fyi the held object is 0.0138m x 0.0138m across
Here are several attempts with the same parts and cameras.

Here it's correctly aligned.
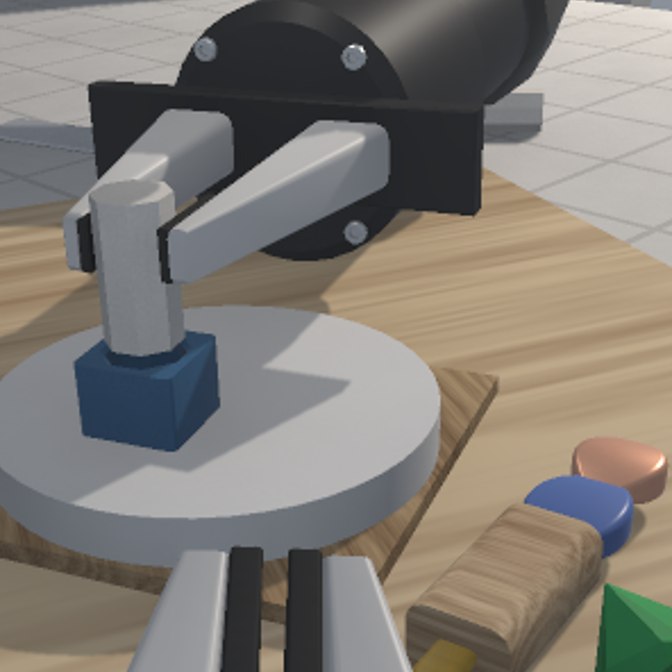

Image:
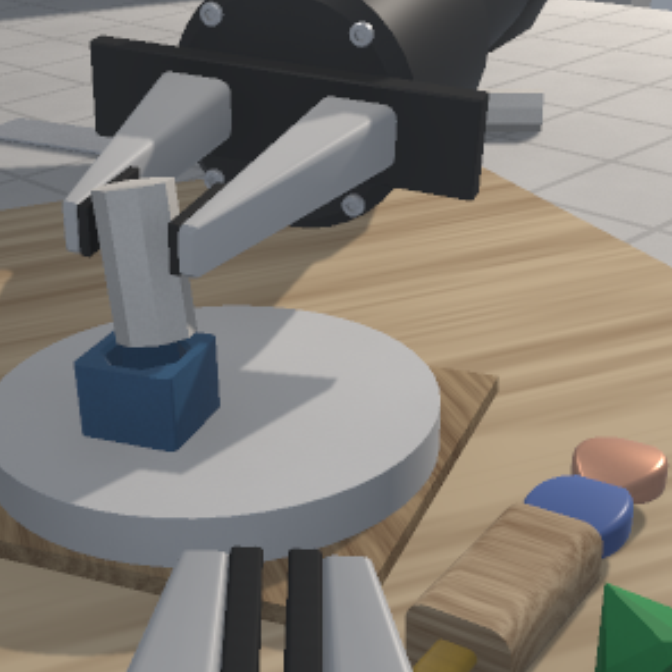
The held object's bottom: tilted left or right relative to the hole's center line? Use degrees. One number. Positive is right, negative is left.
4

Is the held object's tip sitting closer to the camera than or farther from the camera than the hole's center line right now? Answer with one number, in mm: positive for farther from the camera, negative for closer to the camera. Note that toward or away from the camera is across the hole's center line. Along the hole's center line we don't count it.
-0.9

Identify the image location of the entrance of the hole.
(145, 349)

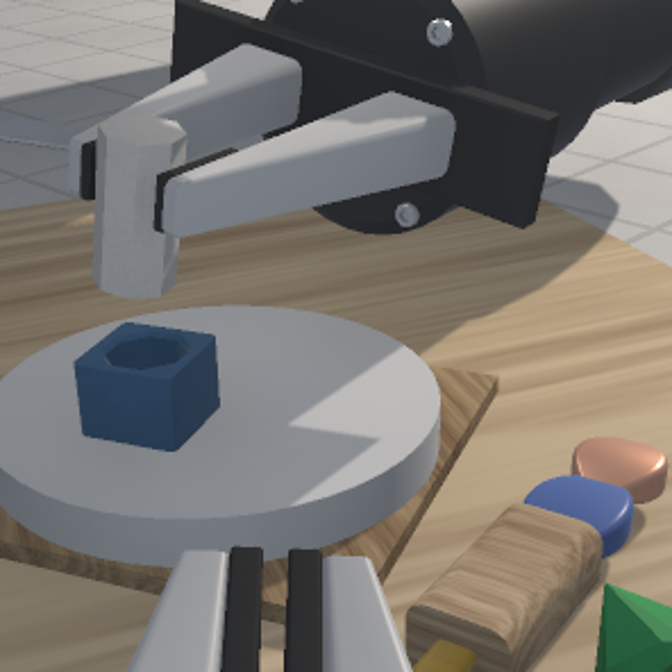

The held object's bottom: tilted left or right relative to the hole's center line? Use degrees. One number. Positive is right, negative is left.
-8

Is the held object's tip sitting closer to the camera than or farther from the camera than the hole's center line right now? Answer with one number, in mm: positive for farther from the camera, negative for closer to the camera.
-2.0

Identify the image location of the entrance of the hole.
(145, 349)

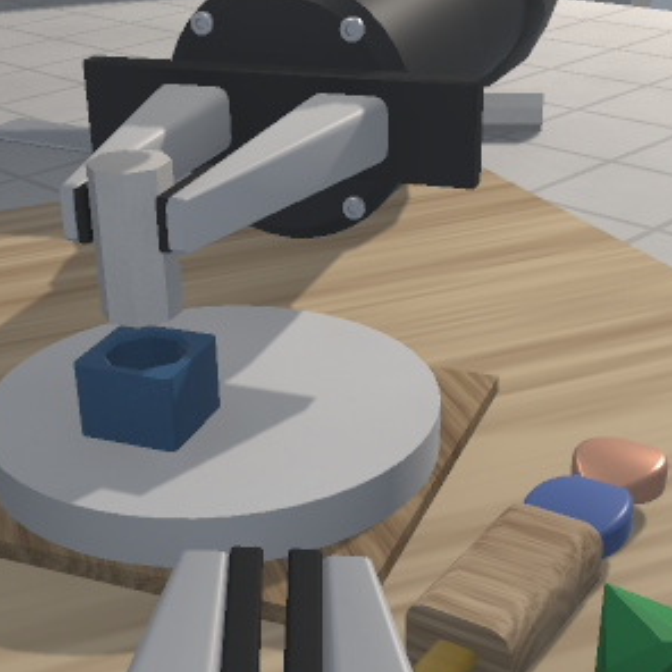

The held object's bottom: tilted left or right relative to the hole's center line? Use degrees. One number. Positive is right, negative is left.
0

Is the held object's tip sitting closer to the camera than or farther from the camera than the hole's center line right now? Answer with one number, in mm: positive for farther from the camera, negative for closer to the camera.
-0.2

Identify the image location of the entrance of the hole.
(145, 349)

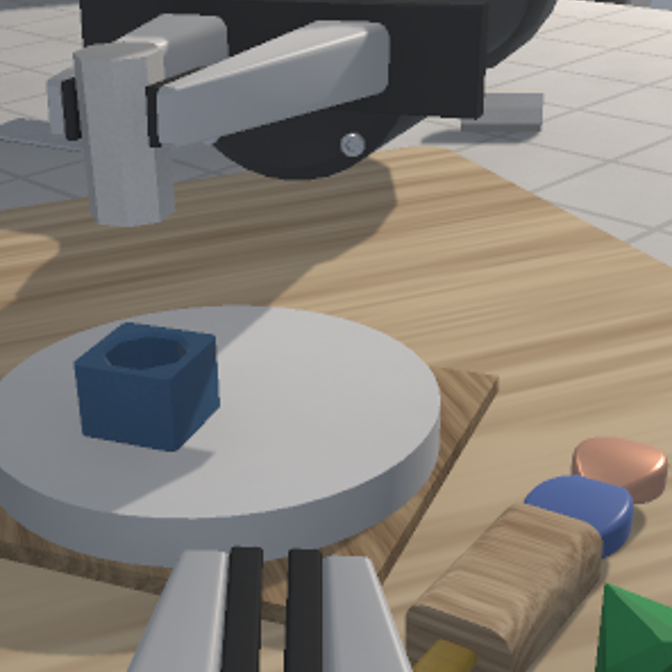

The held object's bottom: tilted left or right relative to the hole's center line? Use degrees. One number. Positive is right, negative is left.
0

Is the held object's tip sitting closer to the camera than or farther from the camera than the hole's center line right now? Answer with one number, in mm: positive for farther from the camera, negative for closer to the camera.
0.1

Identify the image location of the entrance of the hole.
(145, 349)

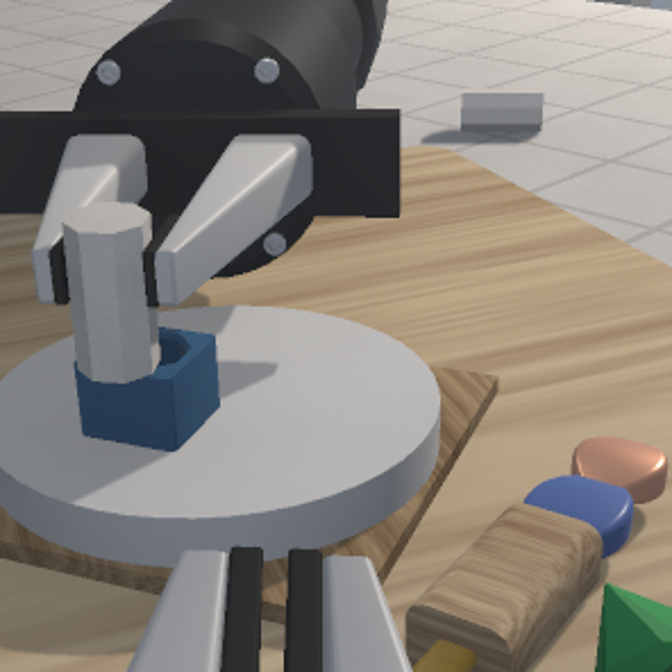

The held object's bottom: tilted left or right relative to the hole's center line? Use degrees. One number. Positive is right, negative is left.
-1

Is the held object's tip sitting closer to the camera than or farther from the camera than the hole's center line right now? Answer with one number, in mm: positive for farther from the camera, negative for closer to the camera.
-6.8

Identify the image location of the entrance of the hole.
(145, 349)

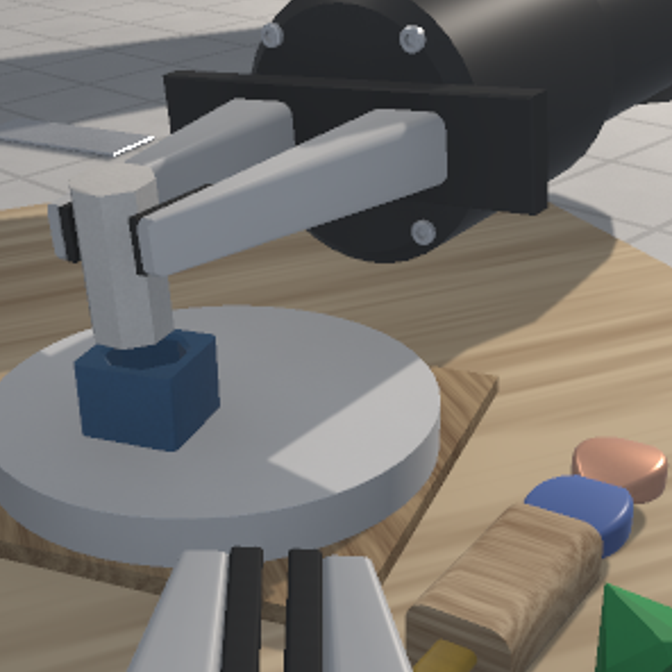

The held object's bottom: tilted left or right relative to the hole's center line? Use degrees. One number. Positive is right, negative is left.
2

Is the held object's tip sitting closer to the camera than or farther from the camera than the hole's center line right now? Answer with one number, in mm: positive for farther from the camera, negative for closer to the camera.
-8.3

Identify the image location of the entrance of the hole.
(145, 349)
